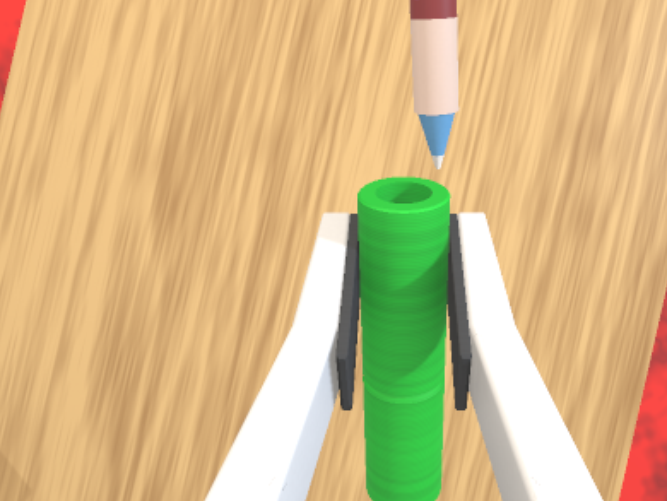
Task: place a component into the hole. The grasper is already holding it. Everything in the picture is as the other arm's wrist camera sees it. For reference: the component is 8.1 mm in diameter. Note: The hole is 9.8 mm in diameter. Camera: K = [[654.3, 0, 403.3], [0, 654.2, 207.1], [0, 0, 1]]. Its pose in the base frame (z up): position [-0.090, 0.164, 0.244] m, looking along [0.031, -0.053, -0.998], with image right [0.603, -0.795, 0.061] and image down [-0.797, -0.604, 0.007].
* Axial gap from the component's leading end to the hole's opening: 0.2 mm
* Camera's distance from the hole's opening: 11.1 cm
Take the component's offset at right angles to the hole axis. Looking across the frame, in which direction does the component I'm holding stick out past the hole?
To the right.
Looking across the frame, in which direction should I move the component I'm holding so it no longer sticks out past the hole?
To the left.
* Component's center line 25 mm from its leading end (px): x=434, y=28
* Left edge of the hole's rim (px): x=375, y=192
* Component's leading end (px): x=438, y=168
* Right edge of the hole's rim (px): x=432, y=192
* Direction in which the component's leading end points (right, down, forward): [0.05, 0.95, 0.32]
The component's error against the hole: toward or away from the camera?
Away
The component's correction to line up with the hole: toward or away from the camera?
Toward
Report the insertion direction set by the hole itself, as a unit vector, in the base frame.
[-0.72, -0.58, -0.39]
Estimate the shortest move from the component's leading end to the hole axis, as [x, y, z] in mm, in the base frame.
[-7.7, 2.9, 10.0]
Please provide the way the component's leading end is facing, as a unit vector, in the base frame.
[-0.72, -0.62, -0.31]
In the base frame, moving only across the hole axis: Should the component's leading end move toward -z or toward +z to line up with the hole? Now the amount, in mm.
+z, 10.0 mm
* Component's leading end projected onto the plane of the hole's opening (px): x=438, y=169
